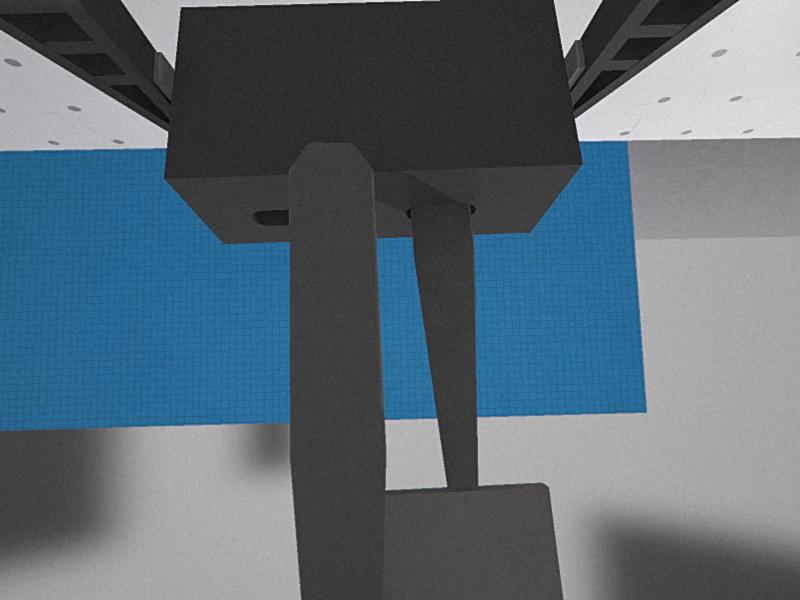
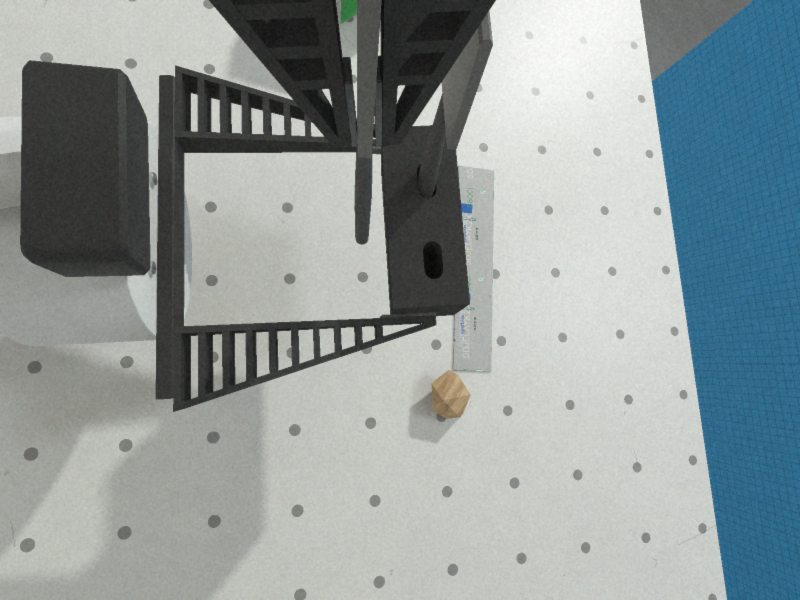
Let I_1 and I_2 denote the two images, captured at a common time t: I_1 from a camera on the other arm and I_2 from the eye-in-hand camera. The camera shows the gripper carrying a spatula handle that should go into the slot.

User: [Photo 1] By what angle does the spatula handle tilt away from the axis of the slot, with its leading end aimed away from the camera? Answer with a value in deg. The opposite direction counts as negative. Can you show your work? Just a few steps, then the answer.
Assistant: If it were straight, the spatula handle would be seen about 56° from end-on
It's seen about 59° from end-on
Its back end leans 59 - 56 = 3° farther from the camera, so its leading end points closer to the camera
Final answer: -3
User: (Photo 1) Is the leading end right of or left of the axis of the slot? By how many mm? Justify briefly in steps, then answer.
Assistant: Leading end at (331, 148), slot at (287, 217)
Gap along the axis ≈ 1.8 mm
Pushed straight in, it lands at (330, 138)
Its miss has a component of 41.9 px right
Scale that way ≈ 5.65 px/mm
Offset = 41.9 / 5.65 = 7.4 mm
Final answer: 7.4 mm right
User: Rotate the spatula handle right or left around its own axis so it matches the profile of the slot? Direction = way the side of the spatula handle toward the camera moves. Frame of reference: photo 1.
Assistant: left
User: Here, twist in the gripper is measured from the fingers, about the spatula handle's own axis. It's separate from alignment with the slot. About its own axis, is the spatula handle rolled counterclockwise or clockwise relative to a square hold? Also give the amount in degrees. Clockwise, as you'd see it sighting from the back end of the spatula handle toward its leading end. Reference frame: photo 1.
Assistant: 5° clockwise
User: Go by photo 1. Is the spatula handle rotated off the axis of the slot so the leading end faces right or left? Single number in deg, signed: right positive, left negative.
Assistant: -1
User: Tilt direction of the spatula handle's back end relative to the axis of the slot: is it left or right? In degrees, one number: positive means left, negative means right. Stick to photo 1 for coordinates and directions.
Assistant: -1
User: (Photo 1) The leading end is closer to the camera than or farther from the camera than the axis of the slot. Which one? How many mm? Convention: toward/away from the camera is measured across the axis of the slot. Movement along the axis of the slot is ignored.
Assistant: 28.0 mm closer
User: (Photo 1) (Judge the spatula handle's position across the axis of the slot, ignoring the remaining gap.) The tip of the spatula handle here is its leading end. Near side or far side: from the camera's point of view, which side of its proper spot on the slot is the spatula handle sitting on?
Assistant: Near side
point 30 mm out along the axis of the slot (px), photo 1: (285, 361)
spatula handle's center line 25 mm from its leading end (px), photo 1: (335, 310)
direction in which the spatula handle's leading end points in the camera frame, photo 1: [-0.05, -0.98, 0.21]
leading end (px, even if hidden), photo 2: (362, 231)
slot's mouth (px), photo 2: (433, 260)
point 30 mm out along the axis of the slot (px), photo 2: (444, 237)
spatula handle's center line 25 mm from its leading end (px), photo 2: (362, 208)
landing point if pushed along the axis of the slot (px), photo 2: (362, 233)
